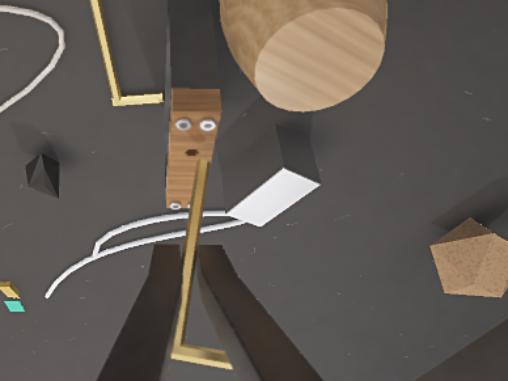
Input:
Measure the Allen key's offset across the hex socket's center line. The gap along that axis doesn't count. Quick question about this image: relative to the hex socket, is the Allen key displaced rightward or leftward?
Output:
It's displaced rightward.

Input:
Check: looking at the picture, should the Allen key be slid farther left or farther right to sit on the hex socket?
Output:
Farther left

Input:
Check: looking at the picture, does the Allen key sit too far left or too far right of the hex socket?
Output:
Too far right

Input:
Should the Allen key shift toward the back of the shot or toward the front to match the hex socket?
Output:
Toward the back

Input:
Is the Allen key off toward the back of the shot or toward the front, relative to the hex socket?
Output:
Toward the front

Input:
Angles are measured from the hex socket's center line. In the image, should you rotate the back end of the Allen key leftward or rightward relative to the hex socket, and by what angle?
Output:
Rightward, 10°

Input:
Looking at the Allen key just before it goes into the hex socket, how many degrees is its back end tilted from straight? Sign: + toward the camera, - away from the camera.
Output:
-4°

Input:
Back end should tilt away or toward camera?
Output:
toward
